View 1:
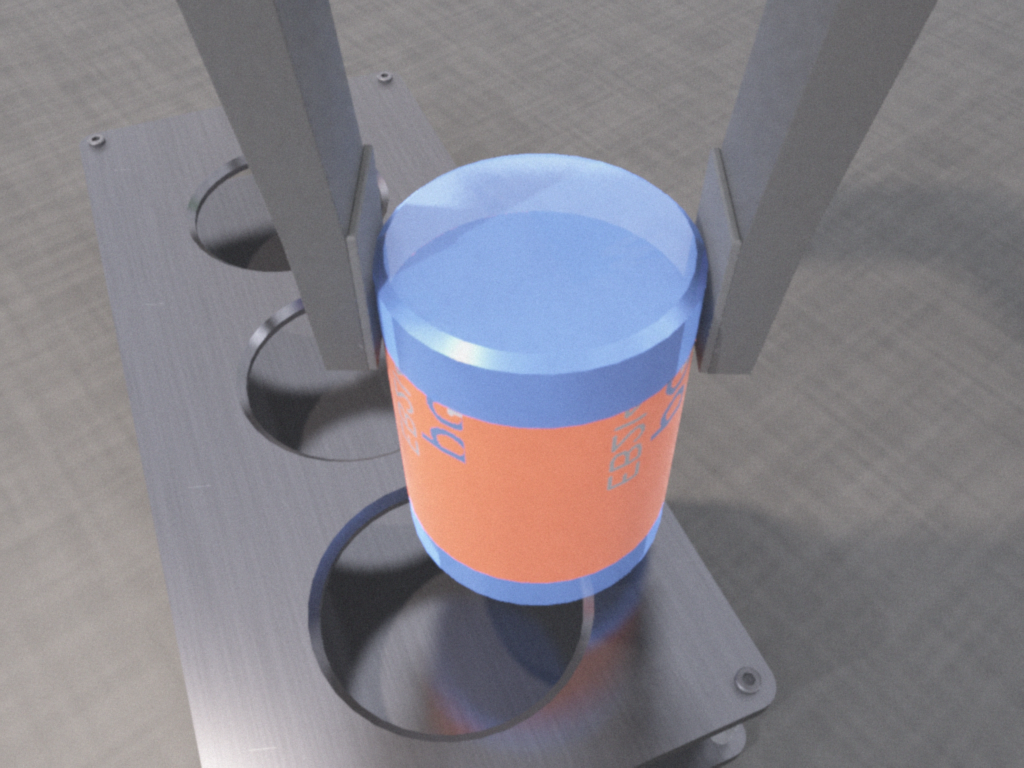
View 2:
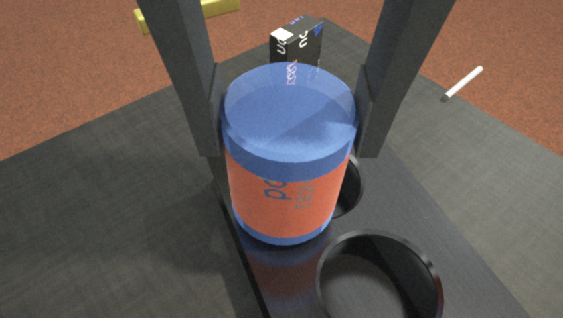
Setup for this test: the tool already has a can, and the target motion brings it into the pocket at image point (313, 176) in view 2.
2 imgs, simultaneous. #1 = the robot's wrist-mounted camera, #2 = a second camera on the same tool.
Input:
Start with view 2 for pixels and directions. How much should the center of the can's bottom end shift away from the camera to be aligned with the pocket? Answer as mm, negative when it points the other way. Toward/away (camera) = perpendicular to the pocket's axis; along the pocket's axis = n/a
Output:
+21.9
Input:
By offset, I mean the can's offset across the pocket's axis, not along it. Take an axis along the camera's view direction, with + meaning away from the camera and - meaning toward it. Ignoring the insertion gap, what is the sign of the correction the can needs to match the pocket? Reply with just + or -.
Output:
+
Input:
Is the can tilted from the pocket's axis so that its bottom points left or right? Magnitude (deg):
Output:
Left, 1°
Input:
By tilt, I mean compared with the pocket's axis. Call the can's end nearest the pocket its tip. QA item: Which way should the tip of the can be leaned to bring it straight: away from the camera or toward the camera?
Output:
The tip should be leaned 2° toward the camera.
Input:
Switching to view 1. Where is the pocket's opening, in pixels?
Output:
[451, 596]
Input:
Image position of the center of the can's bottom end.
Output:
[536, 497]
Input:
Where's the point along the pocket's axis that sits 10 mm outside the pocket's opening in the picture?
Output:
[449, 573]
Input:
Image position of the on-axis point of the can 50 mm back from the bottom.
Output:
[538, 331]
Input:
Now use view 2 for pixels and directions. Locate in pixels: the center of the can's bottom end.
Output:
[283, 200]
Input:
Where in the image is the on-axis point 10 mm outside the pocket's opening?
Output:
[314, 165]
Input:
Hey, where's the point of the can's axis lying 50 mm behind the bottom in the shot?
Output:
[287, 137]
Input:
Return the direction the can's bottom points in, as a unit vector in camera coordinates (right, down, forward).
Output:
[-0.03, 0.60, 0.80]
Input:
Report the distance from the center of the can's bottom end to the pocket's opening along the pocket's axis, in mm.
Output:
6.1 mm
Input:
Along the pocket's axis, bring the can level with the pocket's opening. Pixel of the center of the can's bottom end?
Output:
[282, 206]
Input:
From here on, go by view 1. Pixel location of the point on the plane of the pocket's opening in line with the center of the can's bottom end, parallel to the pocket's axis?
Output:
[535, 512]
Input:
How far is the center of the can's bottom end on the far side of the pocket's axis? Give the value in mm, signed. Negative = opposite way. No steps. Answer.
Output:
+19.7
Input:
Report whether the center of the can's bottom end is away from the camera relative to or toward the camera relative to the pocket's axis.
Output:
Away
